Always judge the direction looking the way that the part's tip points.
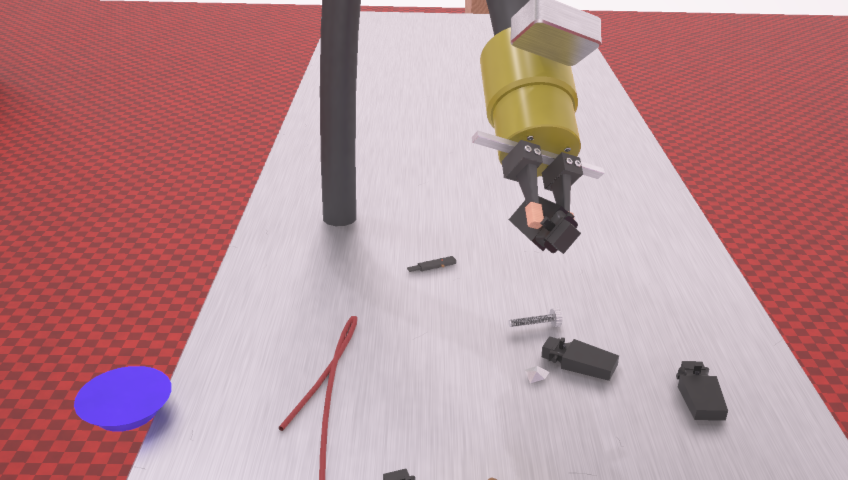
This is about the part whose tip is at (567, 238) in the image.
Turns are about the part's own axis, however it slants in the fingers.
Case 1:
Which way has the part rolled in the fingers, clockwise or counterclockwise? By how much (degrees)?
Counterclockwise, 23.8 degrees
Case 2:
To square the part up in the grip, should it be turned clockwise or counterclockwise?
Clockwise
